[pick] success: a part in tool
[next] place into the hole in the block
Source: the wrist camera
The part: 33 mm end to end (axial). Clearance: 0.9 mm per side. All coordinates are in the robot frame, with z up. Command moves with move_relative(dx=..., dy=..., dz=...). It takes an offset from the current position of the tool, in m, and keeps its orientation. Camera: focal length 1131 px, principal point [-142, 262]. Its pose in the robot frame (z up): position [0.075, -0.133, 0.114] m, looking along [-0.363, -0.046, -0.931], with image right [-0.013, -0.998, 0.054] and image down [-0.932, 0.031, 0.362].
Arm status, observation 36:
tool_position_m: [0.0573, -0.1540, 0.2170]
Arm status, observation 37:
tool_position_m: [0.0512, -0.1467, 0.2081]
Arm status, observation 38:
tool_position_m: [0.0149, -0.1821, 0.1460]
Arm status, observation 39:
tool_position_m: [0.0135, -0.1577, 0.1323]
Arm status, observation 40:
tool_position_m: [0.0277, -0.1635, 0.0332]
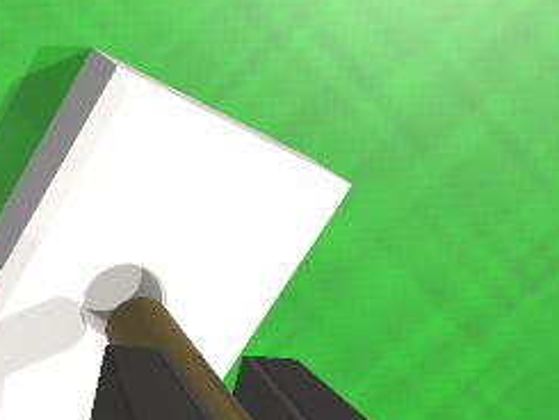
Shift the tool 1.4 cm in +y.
move_relative(dx=0.0000, dy=0.0140, dz=0.0000)
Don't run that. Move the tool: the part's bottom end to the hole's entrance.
move_relative(dx=-0.0005, dy=-0.0005, dz=-0.0061)
